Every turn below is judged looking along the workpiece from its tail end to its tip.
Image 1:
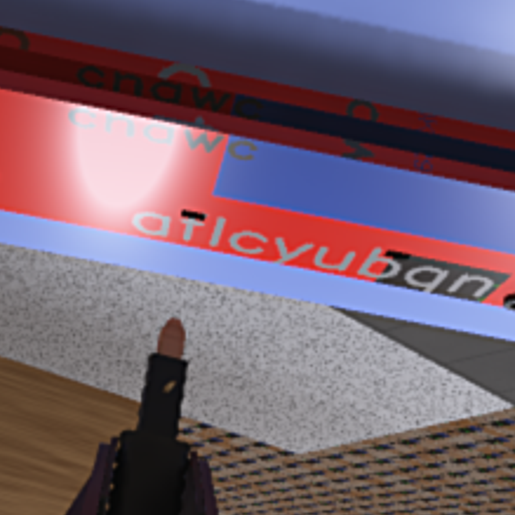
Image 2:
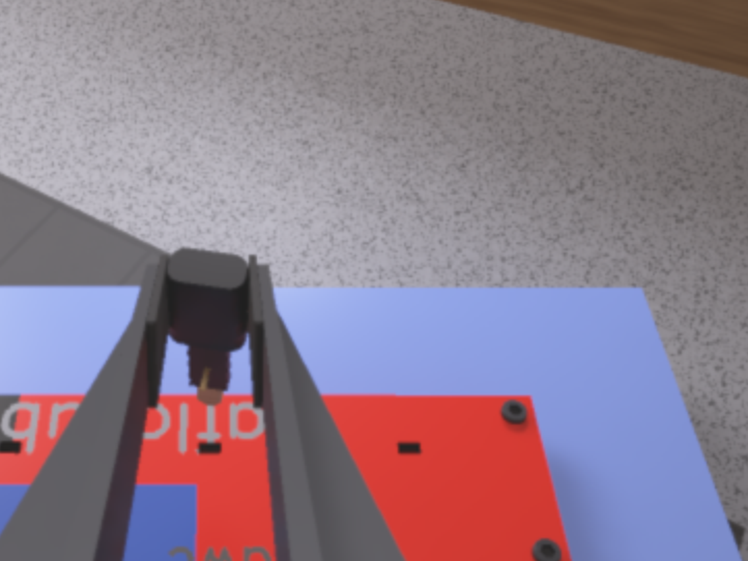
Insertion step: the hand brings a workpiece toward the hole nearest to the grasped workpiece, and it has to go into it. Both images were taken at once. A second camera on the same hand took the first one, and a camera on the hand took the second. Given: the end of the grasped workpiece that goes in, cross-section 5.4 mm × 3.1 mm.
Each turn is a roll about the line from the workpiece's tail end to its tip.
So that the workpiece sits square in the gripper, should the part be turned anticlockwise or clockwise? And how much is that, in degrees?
anticlockwise, 10.3°
